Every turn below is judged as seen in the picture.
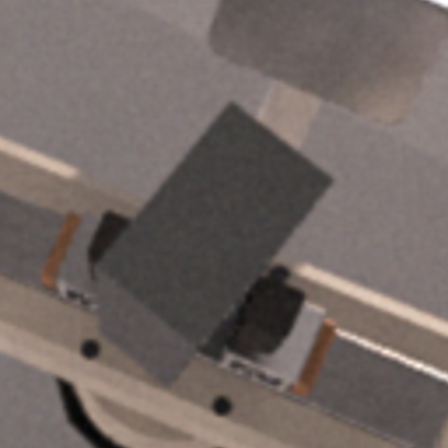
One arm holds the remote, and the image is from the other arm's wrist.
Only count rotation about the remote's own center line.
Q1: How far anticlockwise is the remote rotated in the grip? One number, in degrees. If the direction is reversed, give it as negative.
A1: -15
